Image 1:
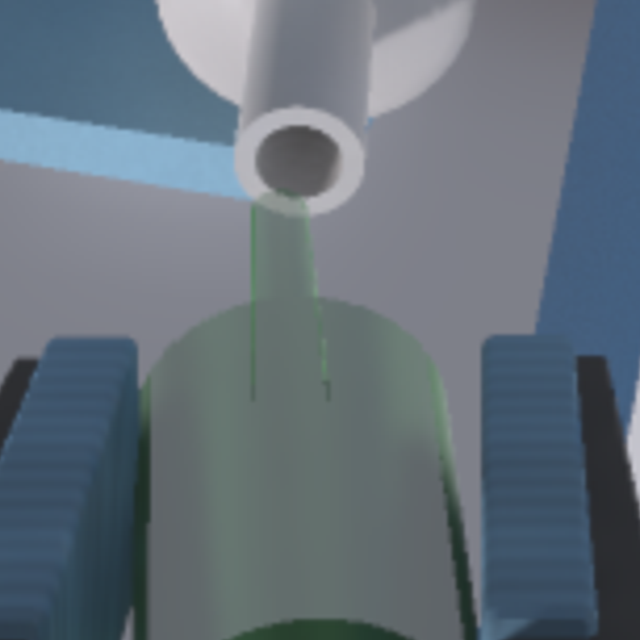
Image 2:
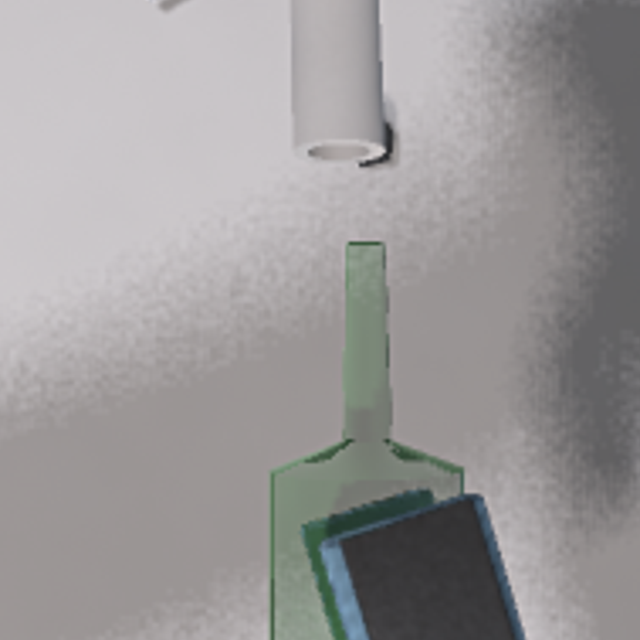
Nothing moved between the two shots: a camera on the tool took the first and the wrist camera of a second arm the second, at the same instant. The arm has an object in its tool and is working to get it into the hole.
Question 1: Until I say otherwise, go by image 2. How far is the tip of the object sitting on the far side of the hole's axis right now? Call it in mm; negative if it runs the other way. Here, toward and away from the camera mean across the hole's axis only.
-0.5
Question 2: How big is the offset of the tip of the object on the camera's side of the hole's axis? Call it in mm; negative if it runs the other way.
+0.5
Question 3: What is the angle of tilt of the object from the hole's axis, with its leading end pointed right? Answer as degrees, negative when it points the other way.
+1
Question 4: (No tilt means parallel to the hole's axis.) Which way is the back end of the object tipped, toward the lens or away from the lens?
Away from the lens
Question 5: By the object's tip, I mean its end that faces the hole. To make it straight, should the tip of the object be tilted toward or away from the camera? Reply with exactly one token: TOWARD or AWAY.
AWAY
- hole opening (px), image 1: (299, 162)
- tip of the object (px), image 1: (279, 212)
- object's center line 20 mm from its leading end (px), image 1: (289, 389)
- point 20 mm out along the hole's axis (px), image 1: (282, 327)
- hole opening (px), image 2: (338, 152)
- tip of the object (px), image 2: (365, 243)
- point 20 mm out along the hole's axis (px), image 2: (342, 341)
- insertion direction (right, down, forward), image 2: [0.00, -0.97, 0.22]
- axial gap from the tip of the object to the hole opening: 9.9 mm
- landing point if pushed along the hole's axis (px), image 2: (363, 150)
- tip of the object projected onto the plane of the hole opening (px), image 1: (287, 134)
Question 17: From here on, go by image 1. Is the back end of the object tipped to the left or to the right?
right
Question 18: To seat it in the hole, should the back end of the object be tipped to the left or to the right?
left
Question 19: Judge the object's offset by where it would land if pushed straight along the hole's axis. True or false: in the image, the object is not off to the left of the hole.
False
